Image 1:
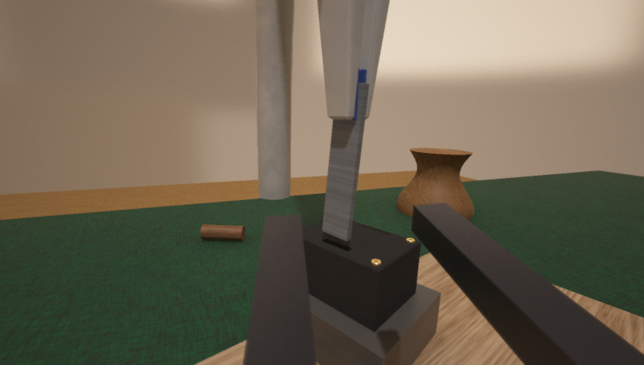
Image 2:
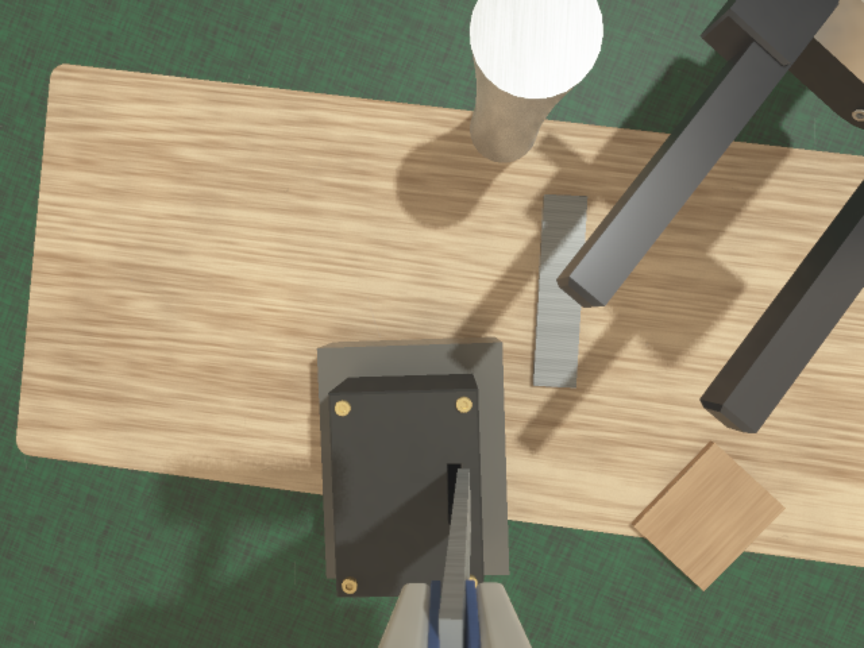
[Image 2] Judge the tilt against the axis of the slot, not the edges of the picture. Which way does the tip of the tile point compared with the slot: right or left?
Right

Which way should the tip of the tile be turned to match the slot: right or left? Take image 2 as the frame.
Left

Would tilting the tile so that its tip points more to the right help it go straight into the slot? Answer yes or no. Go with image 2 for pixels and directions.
no

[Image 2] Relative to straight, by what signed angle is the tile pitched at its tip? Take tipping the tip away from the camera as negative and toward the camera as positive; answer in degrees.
-2.4°

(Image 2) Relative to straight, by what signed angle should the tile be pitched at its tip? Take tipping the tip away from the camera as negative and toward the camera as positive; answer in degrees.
+2.4°

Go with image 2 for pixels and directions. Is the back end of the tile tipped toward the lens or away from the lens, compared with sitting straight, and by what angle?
Toward the lens, 2.4°

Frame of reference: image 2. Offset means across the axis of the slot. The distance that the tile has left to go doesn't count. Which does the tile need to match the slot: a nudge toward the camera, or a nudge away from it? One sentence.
It needs a nudge away from the camera.

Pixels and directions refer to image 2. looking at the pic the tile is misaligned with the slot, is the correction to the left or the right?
to the left

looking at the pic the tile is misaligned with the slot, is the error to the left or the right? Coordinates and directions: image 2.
to the right
